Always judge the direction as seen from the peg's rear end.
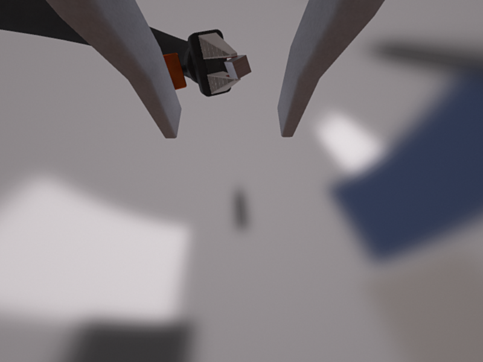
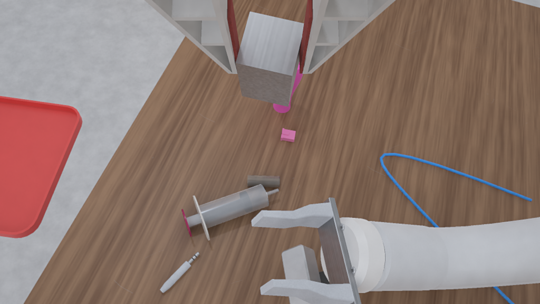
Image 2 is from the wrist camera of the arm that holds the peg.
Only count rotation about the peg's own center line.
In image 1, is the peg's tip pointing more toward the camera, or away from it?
Toward
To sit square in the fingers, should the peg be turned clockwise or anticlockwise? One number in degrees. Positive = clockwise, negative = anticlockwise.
-13.7
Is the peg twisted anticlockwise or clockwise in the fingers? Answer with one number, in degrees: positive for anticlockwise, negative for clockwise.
-13.7
